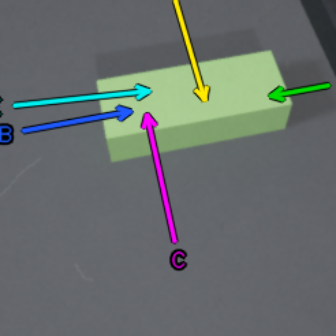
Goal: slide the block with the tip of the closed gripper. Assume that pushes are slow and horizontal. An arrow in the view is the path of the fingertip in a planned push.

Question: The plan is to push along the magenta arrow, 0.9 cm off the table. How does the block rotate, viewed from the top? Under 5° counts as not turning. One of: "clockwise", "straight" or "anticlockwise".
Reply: clockwise
